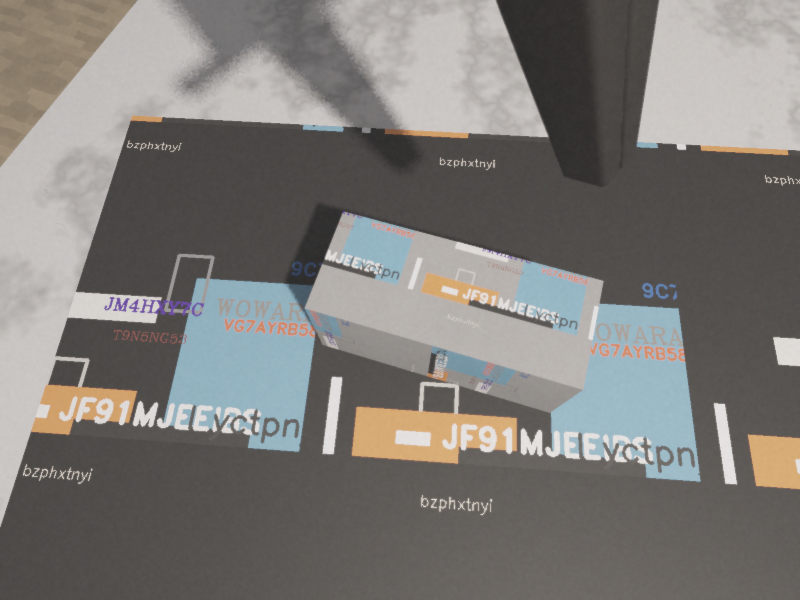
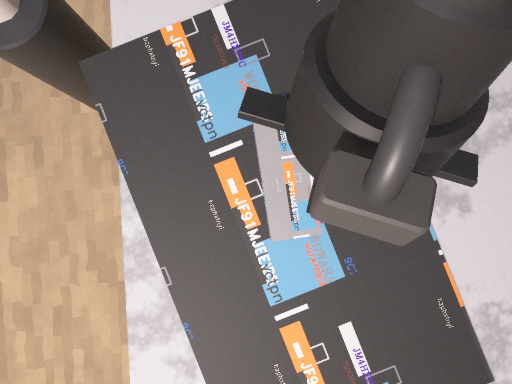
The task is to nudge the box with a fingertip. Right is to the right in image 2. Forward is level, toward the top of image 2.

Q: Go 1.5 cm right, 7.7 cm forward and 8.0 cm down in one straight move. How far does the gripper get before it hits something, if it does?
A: All the way
